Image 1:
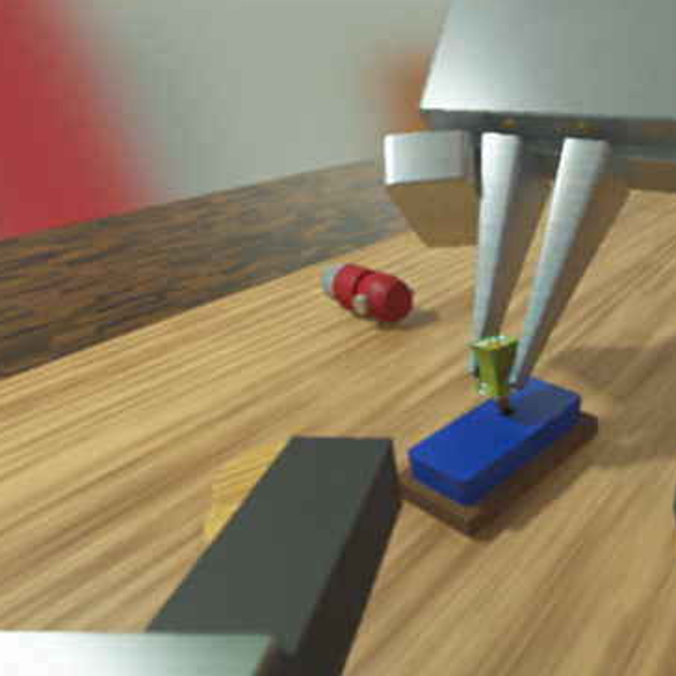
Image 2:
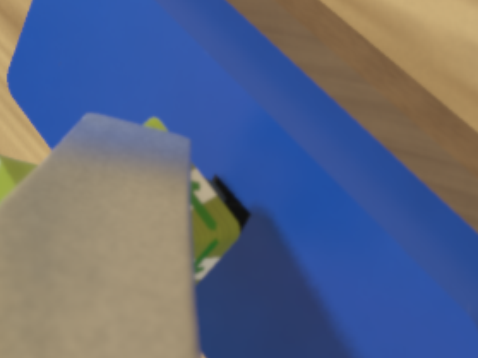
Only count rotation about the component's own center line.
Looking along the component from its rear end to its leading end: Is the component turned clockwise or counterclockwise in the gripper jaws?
Clockwise
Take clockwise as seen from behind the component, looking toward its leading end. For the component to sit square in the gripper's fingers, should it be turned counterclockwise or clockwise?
Counterclockwise
